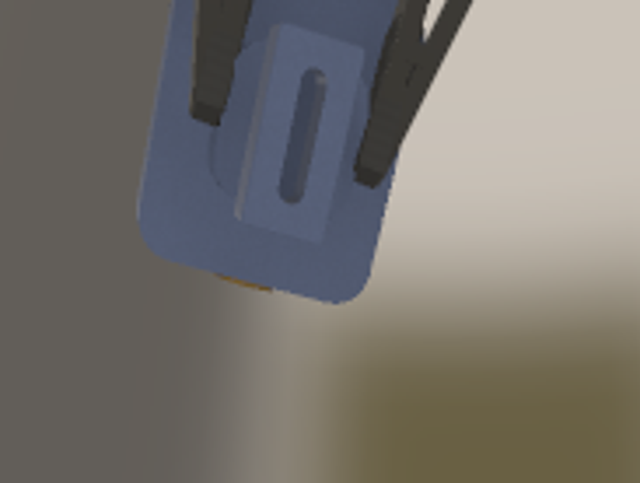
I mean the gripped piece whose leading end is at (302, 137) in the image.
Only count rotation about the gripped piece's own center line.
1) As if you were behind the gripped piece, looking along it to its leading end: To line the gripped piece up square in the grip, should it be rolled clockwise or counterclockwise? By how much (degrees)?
counterclockwise, 5°

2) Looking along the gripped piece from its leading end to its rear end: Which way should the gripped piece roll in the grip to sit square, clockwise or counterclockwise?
clockwise
